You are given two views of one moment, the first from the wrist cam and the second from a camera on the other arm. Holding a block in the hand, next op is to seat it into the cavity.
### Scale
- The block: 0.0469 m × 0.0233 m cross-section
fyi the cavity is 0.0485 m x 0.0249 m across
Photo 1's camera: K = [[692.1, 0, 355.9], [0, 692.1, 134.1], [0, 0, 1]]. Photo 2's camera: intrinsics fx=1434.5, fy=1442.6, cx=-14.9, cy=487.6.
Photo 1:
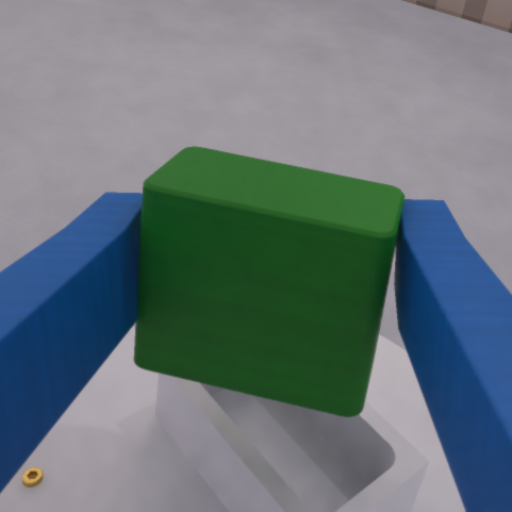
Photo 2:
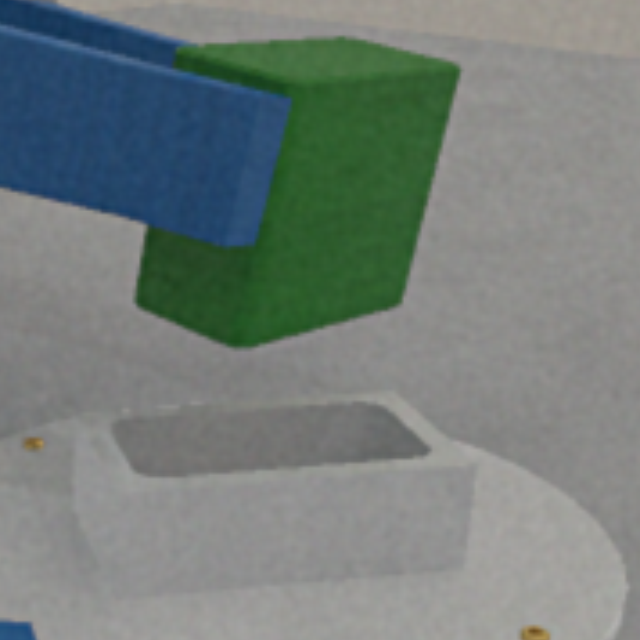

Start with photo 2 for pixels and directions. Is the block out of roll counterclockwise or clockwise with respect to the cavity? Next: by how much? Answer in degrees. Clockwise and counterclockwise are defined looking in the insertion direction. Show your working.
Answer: Across its lower end, its midline runs from [219, 284] to [326, 327]
Matched to the cavity, that would run from [251, 282] to [293, 329]
So it's rolled about 35° counterclockwise
=> 35° counterclockwise
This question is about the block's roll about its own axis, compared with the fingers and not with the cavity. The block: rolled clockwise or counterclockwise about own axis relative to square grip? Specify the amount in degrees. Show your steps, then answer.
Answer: Across its lower end, its midline runs from [219, 284] to [326, 327]
Square in the fingers, that would run from [213, 285] to [332, 325]
So it's rolled about 9° clockwise
=> 9° clockwise
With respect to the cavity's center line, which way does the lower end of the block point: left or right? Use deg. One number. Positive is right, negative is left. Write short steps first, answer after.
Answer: Lower end at [271, 305]
30 mm back along its center line: [310, 120]
If it were straight, that would be at [283, 117]
The difference has a component of 27.6 px right
At about 6.6 px/mm, that's 27.6 / 6.6 = 4.2 mm
Its top leans asin(4.2 / 30) = 8° that way, so its lower end points left
=> -8
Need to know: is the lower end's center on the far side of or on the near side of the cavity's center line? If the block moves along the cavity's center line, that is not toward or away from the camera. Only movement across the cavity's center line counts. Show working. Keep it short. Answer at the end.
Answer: Photo 2: lower end at [271, 305], cavity at [265, 437]
Photo 1: lower end at [259, 358], cavity at [290, 410]
Let g be the gap along the axis, d the offset away from photo 2's camera, and s the offset to the right in photo 2
s ≈ -0.4 mm
In photo 2 it looks 21.6 mm out along the axis: 0.93 g + 0.38 d = 21.6
In photo 1 it looks -8.7 mm across the axis (right is positive): -0.86 d - 0.51 s = -8.7
Solving: g = 19.0 mm, d = 10.4 mm
=> Far side
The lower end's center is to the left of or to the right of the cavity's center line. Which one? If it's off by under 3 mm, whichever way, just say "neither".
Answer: neither
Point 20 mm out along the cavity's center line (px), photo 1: [304, 345]
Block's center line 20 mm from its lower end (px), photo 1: [269, 275]
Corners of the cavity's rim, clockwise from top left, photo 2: [103, 420], [378, 400], [440, 456], [138, 480]
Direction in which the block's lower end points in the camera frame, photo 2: [-0.11, 0.89, 0.45]
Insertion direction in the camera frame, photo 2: [0.02, 0.91, 0.41]
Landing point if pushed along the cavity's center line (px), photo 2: [264, 414]
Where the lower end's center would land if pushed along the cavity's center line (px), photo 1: [247, 422]
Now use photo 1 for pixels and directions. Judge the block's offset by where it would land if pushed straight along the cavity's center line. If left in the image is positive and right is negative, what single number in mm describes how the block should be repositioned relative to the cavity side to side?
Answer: -9.0 mm
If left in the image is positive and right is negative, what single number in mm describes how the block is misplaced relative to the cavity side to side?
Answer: +9.0 mm
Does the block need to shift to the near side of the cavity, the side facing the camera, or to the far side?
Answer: far
